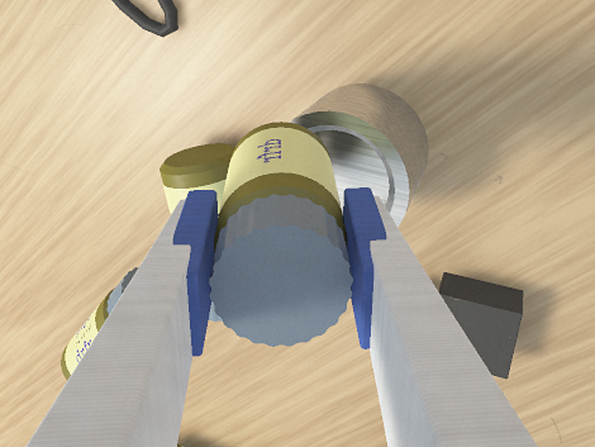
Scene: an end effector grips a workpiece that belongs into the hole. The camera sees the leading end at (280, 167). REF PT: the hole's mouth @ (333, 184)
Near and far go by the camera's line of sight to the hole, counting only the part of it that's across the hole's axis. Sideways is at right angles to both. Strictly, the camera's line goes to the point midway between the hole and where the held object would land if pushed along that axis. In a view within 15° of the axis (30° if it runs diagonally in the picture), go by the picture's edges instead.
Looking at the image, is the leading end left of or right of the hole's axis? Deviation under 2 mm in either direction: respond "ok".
left

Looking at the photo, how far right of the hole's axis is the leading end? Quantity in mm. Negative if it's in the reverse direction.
-13.6

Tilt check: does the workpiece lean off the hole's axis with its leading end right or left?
left

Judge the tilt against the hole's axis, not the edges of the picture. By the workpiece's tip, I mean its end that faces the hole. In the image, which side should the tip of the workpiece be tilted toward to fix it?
Right
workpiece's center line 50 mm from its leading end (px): (281, 271)
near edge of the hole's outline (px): (368, 149)
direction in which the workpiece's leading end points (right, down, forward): [-0.09, -0.35, 0.93]
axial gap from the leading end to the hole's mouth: 6.7 mm
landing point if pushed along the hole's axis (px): (290, 158)
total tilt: 23°
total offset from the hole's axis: 14.0 mm
